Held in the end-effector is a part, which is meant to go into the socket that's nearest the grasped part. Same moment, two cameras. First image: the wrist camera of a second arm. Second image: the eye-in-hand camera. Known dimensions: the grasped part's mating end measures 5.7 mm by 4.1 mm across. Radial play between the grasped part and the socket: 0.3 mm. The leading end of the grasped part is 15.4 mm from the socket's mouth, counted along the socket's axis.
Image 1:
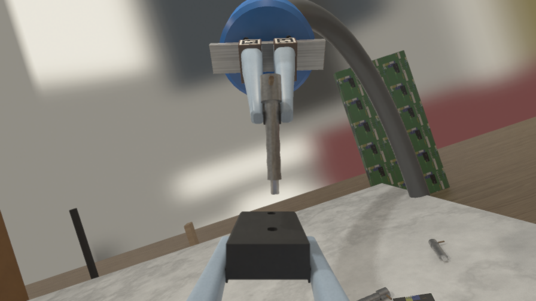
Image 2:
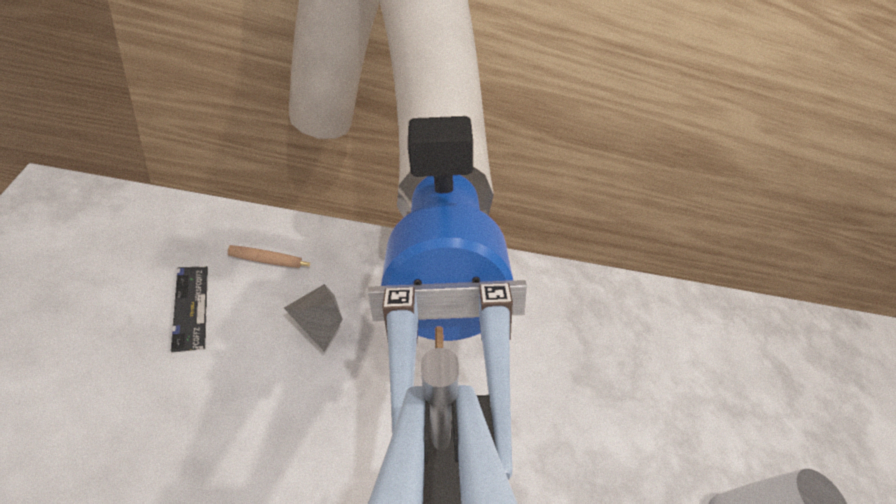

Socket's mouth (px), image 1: [272, 229]
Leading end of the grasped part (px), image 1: [275, 193]
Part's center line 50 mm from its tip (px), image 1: [271, 93]
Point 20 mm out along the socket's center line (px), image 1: [272, 186]
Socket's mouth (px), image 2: [446, 434]
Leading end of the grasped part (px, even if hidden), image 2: [441, 441]
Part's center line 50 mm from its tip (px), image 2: [440, 380]
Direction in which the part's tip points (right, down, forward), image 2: [-0.01, 0.66, 0.75]
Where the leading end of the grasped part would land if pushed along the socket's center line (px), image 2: [442, 455]
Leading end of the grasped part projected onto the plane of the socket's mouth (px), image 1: [275, 224]

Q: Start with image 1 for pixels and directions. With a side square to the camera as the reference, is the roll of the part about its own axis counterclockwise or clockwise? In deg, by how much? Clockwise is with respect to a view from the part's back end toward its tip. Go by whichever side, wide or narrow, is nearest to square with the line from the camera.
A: Unclear from this view: probably between 14.0 deg clockwise and 27.0 deg counterclockwise. I'd look again from closer, or from another side.

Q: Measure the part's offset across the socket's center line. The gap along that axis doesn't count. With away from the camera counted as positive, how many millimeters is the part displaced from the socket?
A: 8.1 mm

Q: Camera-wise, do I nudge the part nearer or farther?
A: nearer

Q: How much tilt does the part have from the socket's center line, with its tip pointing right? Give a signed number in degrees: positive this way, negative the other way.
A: +2.3

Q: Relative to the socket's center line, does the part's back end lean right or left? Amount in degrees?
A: Left, 2.3 deg
